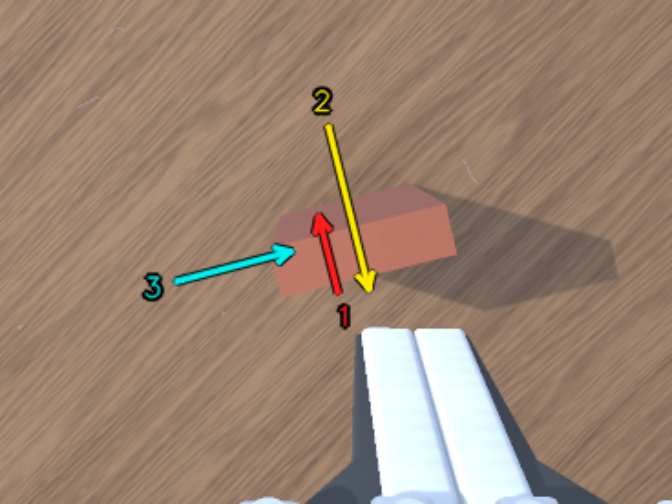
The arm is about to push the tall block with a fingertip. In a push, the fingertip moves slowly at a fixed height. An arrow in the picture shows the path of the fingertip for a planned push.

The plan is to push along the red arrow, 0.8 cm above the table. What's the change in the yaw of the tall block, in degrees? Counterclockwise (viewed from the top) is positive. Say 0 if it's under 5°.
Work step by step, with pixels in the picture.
The push goes from (338, 292) to (318, 216).
In the picture, it goes mostly up.
The center of mass is at (355, 231). Projected to the push's height, it's at (350, 220).
The push's line passes left of the center of mass.
Pushing up, left of the center of mass, turns it clockwise.
Answer: -38
